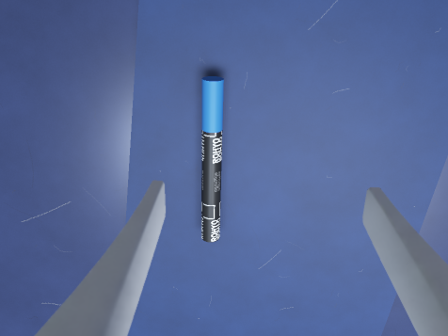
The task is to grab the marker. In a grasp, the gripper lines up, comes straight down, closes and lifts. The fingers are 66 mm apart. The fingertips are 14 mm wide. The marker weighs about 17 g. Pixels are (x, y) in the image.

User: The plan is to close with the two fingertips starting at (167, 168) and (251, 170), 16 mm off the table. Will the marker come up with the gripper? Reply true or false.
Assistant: false
